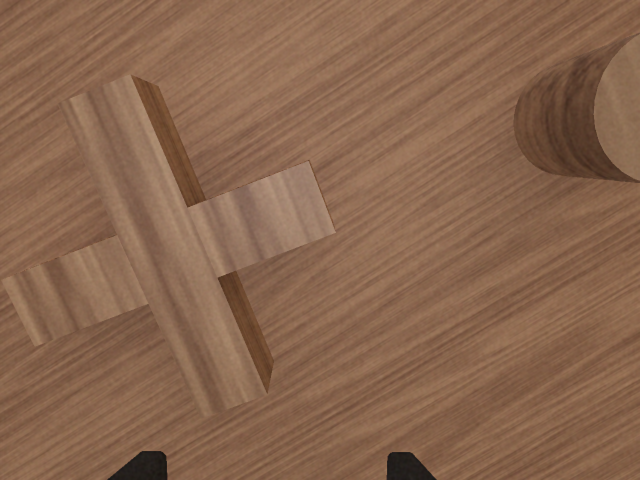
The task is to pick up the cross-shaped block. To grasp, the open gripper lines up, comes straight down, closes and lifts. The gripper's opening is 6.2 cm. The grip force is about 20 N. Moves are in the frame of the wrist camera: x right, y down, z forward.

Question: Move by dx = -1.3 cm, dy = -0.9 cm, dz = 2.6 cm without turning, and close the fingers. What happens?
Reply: It slips out as the fingers close.

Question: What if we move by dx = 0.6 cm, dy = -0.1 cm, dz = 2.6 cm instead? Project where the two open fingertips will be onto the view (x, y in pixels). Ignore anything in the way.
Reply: (209, 436) and (395, 437)

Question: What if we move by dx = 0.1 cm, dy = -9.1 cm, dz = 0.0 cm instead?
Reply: (170, 152) and (390, 154)

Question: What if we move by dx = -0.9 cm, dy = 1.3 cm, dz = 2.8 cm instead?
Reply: (164, 474) and (348, 475)

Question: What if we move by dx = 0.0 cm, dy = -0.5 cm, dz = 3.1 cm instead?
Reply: (194, 421) and (375, 421)
